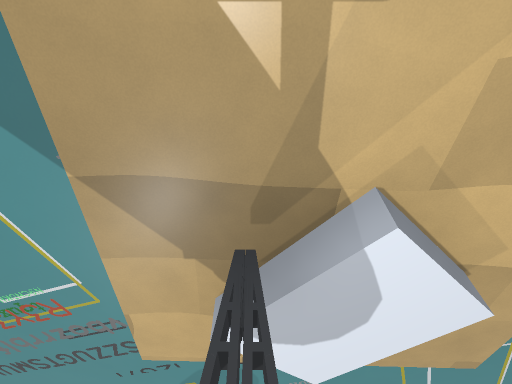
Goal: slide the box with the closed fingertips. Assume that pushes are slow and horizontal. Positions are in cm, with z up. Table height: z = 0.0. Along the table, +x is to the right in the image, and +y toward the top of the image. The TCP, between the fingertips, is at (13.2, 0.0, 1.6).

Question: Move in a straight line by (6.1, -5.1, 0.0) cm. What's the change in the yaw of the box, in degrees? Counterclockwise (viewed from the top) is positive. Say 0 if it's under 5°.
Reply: 0

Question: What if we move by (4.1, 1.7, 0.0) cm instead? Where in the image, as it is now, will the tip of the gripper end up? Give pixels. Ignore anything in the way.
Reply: (338, 230)
